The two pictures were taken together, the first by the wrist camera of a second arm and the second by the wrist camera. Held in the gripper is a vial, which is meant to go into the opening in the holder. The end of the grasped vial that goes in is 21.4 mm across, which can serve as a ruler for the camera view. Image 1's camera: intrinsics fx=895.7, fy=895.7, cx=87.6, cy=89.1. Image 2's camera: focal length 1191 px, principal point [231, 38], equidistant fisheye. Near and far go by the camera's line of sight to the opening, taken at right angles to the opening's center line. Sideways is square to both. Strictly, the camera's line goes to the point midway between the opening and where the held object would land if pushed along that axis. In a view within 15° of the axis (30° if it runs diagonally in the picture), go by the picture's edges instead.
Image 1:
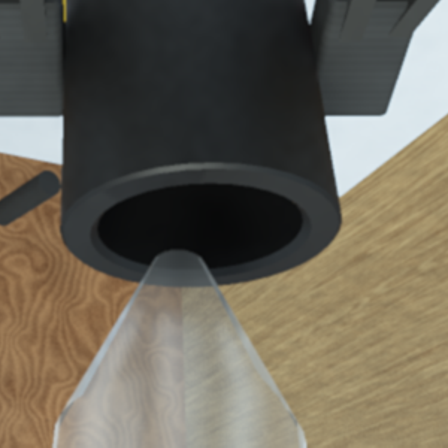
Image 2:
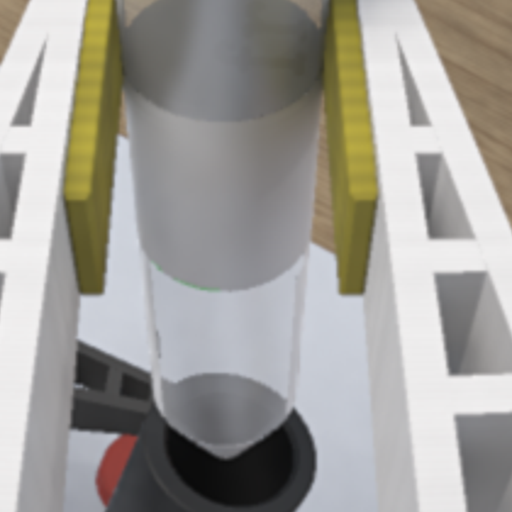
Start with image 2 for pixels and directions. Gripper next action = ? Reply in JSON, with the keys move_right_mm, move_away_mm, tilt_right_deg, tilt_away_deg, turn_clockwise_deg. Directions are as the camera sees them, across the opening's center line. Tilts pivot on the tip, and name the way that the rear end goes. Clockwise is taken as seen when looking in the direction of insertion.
{"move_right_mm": 1.1, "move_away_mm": 3.2, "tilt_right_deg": 13, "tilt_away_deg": 9, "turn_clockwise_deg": 0}
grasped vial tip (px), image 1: [178, 266]
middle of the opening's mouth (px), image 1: [199, 235]
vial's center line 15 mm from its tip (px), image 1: [178, 399]
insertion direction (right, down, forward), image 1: [0.01, -0.82, 0.57]
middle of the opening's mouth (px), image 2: [232, 446]
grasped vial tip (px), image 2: [225, 443]
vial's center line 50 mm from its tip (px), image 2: [224, 257]
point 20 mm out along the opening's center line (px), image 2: [268, 382]
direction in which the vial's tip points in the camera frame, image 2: [0.00, 0.74, 0.67]
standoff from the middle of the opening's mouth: 4.5 mm
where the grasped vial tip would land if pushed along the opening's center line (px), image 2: [218, 456]
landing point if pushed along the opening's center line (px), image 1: [176, 226]
